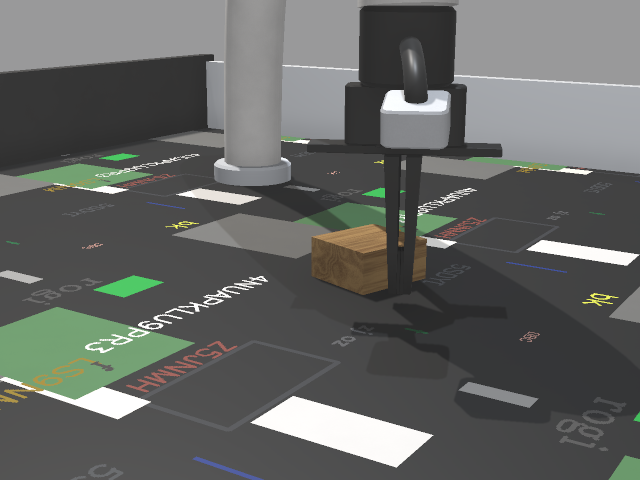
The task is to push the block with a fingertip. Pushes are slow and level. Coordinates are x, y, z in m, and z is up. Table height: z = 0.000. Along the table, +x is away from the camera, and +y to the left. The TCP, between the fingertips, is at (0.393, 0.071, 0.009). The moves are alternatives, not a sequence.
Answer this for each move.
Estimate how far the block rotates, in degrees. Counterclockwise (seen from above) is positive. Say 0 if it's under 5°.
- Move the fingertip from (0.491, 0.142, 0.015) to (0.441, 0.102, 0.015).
43
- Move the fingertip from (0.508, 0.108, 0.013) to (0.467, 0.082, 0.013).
-30
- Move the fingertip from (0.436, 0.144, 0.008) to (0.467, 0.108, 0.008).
-33
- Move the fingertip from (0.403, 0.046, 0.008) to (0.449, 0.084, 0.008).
0
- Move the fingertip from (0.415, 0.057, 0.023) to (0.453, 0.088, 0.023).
0
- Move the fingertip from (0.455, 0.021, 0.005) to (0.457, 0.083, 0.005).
0
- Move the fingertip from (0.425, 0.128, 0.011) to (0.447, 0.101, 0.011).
0
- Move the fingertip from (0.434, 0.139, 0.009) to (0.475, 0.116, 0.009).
-39
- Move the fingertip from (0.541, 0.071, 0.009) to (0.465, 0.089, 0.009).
8
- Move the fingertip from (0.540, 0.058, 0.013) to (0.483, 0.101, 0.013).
21
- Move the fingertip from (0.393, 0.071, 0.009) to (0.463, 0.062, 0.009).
33
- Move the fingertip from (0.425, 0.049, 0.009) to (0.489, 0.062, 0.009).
46
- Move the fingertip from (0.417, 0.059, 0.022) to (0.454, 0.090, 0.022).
0
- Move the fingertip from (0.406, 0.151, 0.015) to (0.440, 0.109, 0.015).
0
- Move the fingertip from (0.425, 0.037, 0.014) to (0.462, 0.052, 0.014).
23
